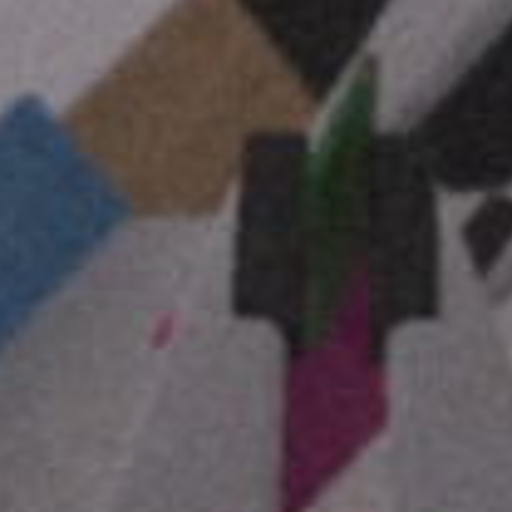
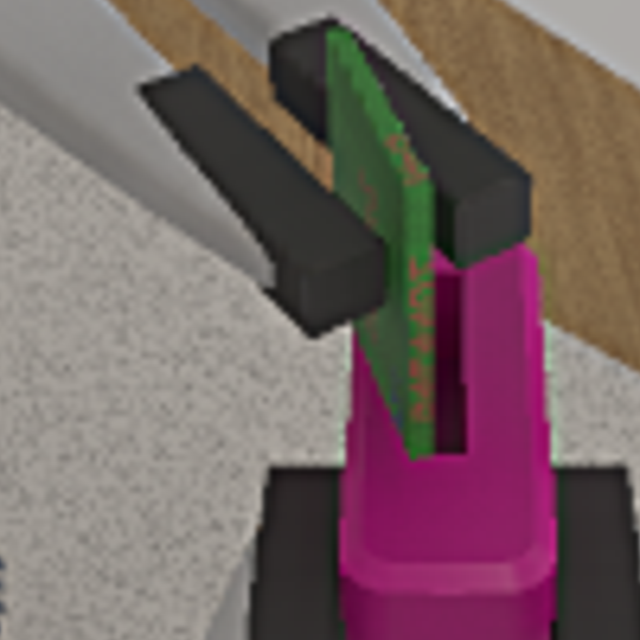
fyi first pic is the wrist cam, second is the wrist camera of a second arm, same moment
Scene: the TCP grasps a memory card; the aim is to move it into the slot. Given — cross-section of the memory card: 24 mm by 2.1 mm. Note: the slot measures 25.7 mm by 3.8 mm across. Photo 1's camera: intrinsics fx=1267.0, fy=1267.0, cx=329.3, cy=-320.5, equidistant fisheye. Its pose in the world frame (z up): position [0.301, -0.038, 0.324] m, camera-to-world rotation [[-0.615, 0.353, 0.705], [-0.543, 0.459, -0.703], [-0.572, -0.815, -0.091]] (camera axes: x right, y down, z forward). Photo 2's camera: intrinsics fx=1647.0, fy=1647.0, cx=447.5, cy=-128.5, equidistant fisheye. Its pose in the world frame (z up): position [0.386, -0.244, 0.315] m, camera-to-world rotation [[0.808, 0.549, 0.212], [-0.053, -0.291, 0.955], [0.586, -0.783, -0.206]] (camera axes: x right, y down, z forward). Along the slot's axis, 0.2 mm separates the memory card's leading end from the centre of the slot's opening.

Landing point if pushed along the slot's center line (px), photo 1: (341, 283)
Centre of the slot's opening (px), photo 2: (442, 354)
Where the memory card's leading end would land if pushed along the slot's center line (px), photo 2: (383, 373)
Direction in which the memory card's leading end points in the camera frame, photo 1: [0.00, 0.93, 0.36]
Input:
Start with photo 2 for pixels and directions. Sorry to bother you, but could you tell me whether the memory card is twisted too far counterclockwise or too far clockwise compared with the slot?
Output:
Counterclockwise
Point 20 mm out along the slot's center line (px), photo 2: (441, 194)
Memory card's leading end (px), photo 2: (383, 372)
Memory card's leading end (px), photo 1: (341, 282)
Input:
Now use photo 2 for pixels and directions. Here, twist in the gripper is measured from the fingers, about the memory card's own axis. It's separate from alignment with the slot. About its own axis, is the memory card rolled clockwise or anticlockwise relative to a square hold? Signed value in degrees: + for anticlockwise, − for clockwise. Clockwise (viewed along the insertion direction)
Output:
-17
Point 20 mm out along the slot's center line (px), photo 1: (294, 173)
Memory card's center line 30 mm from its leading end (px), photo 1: (343, 120)
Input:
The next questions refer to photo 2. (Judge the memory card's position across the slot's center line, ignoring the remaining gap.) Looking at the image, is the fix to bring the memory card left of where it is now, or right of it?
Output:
The fix is to bring it right.
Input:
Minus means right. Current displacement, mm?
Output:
6 mm
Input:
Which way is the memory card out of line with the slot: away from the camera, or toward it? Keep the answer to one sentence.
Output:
It is out of line toward the camera.
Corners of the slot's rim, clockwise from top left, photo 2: (423, 268), (461, 268), (462, 451), (420, 451)
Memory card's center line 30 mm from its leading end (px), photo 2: (375, 119)
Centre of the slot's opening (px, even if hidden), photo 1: (296, 276)
